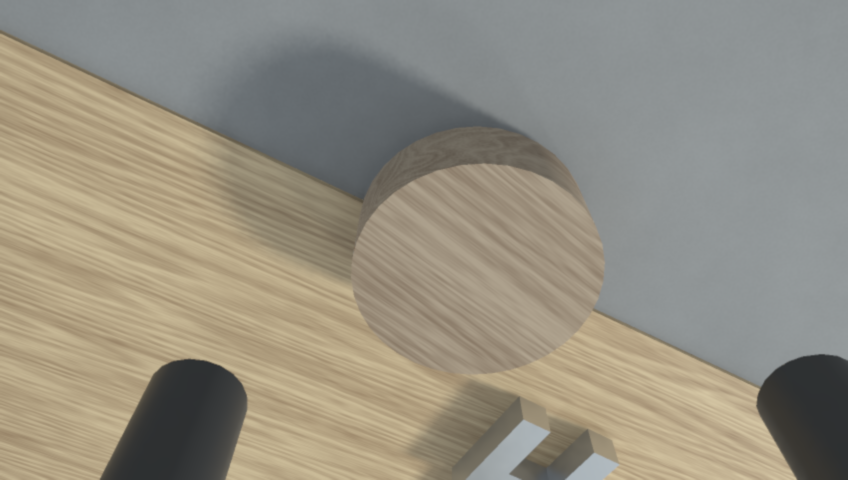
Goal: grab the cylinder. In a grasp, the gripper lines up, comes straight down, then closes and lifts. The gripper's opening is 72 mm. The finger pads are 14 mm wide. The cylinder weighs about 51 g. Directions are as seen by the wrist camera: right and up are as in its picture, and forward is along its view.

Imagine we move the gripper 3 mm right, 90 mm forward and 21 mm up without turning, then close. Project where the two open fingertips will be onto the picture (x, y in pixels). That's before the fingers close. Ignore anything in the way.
(343, 242) and (603, 240)

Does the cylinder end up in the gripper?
Yes

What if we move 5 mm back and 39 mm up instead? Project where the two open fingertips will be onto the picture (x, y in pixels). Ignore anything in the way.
(238, 109) and (774, 103)

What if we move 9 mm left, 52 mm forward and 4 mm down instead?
(271, 358) and (599, 356)

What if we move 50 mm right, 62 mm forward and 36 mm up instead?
(530, 179) and (837, 176)

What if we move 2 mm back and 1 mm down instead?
(245, 400) and (761, 397)

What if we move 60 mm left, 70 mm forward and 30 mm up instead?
(79, 206) and (370, 203)

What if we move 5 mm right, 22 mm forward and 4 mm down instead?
(310, 387) and (720, 384)
